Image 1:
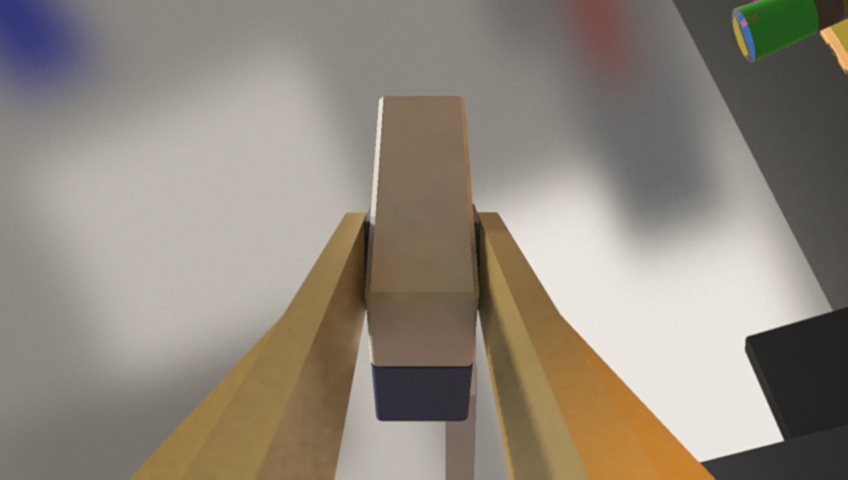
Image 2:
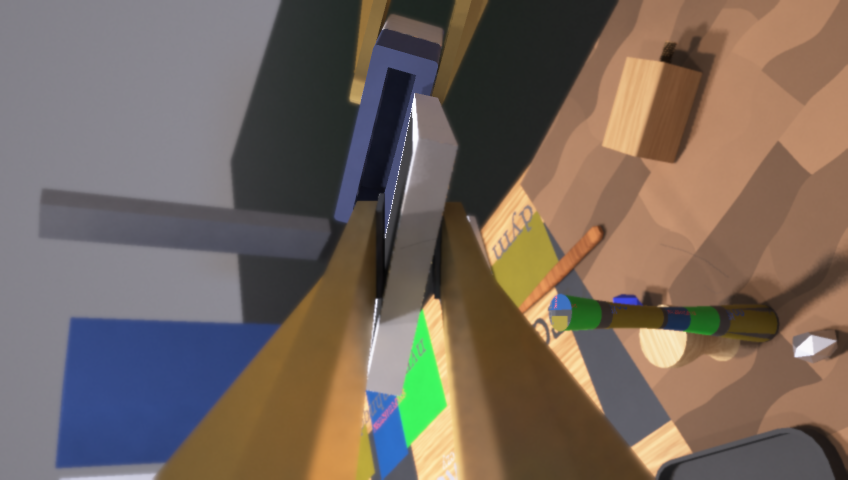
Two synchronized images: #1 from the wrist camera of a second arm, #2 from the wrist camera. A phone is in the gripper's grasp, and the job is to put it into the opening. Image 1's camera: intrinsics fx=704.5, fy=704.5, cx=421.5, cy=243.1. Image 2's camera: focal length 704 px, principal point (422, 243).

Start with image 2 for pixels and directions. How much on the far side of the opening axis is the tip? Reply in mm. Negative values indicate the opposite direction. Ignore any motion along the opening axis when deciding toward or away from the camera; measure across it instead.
2
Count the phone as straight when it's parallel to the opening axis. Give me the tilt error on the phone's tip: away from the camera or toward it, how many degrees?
Away from the camera, 15°
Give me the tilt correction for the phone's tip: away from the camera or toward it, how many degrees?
Toward the camera, 15°
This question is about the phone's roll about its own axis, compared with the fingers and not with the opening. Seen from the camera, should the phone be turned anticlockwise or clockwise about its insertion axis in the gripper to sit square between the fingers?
Anticlockwise
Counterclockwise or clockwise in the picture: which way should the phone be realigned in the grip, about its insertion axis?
counterclockwise
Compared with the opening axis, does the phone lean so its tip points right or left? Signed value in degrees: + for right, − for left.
-1
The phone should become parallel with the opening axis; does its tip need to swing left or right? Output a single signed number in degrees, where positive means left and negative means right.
-1
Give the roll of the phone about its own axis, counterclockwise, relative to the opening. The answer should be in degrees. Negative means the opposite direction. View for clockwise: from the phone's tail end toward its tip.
3
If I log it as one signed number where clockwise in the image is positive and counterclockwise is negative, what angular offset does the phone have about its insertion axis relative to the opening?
-3°
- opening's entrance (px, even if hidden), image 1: (422, 308)
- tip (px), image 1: (462, 329)
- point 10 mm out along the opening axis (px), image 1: (422, 332)
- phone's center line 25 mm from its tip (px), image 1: (461, 397)
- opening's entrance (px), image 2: (382, 146)
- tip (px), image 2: (409, 174)
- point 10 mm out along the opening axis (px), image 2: (379, 158)
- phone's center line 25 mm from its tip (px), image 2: (409, 190)
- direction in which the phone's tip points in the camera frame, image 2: [-0.02, -0.29, 0.96]
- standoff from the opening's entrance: 11 mm
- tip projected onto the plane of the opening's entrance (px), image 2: (412, 160)
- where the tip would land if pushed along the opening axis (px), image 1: (464, 302)
